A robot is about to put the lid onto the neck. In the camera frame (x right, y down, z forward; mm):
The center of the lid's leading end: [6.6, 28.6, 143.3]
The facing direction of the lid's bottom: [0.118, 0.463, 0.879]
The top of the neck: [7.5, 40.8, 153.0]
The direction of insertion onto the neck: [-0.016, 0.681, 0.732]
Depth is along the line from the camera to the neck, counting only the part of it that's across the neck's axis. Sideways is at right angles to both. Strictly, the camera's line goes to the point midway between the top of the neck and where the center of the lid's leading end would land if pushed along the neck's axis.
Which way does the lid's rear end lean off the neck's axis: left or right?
Left

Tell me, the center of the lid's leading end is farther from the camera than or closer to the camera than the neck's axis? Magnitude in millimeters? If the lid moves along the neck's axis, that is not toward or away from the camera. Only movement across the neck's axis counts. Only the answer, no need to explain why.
2.1 mm farther

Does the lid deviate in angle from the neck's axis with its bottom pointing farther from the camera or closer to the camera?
Farther

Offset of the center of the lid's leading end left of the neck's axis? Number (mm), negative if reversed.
1.4
